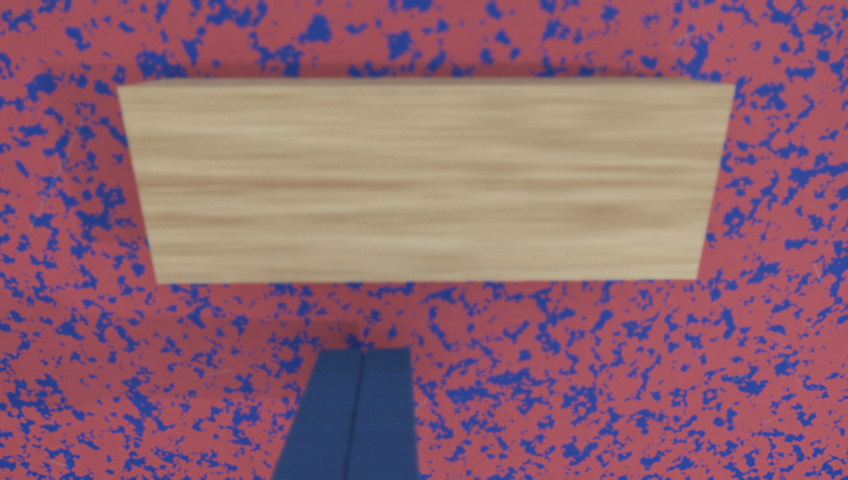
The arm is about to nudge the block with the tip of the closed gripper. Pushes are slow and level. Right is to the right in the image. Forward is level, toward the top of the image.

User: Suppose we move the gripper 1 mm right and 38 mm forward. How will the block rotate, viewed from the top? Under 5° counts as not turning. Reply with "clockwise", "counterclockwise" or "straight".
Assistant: clockwise
